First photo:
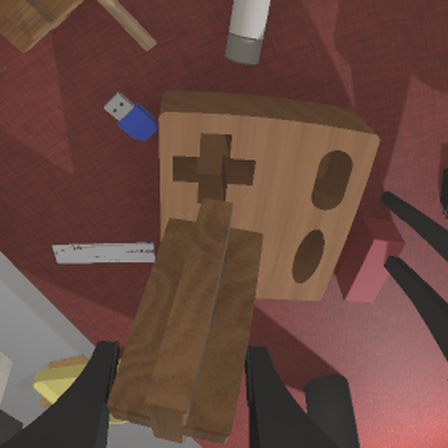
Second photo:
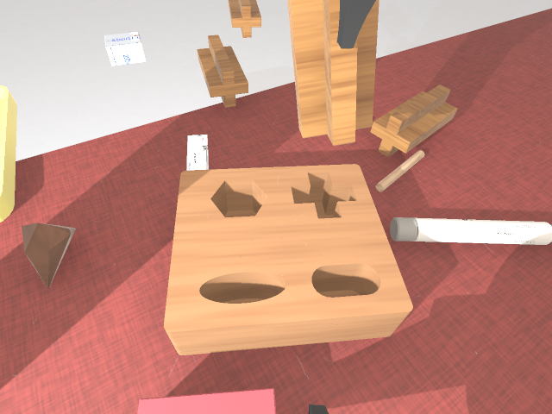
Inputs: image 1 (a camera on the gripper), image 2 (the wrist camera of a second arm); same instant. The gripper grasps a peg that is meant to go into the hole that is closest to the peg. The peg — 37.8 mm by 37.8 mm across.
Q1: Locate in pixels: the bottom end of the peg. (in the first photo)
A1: (215, 233)
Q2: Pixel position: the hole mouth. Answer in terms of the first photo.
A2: (213, 170)
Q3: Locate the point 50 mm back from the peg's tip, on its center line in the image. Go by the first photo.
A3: (189, 341)
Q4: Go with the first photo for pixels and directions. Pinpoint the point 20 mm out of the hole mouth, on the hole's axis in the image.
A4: (216, 191)
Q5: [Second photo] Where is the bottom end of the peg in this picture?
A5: (334, 128)
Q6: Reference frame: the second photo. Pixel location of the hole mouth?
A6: (323, 193)
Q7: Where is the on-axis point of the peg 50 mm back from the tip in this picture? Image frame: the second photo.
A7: (332, 29)
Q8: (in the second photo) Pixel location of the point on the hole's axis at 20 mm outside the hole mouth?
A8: (328, 171)
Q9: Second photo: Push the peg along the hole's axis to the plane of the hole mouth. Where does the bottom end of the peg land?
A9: (321, 191)
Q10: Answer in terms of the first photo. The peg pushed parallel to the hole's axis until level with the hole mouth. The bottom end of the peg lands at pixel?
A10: (210, 172)
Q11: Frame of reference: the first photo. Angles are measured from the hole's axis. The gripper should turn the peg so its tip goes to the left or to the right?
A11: So the tip goes to the left.
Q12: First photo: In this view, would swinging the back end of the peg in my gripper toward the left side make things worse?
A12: Yes
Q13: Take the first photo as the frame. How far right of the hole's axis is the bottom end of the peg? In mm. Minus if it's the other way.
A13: -2.0
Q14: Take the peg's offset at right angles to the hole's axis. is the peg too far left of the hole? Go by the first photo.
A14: yes
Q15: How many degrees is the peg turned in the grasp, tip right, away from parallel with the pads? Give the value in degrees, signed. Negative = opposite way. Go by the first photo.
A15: 11.4
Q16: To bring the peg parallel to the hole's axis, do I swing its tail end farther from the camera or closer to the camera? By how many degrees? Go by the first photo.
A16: Closer, 6.8°
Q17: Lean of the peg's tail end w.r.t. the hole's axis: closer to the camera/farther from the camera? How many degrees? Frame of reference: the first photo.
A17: Farther, 6.8°
